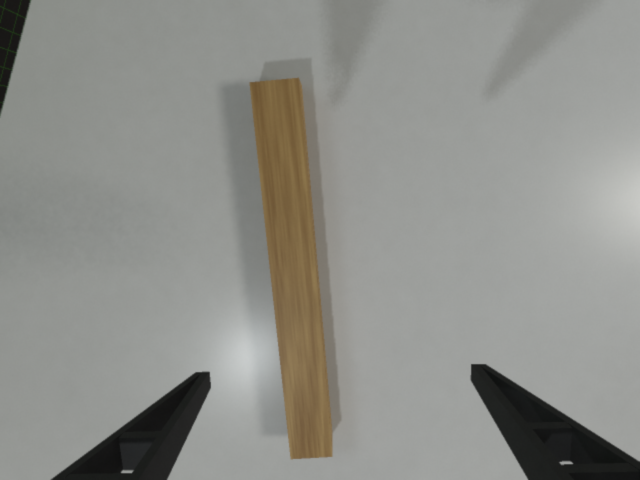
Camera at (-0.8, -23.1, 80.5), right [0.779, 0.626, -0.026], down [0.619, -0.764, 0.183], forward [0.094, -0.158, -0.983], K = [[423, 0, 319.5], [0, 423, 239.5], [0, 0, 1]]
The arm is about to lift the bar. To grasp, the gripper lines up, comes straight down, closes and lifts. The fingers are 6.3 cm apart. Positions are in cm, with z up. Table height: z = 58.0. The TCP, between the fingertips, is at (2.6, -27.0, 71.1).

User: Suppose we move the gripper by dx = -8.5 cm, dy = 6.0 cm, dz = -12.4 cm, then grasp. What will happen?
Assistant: The fingers miss it, and close on air.

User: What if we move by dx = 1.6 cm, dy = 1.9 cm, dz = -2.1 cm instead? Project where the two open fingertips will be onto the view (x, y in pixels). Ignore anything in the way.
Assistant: (314, 327) and (534, 320)

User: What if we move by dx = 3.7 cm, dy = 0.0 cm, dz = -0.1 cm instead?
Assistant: (327, 460) and (577, 455)

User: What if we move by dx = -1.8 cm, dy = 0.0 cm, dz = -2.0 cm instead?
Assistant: (178, 307) and (400, 300)

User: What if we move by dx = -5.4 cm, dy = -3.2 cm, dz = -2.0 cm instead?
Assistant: (17, 314) and (231, 307)
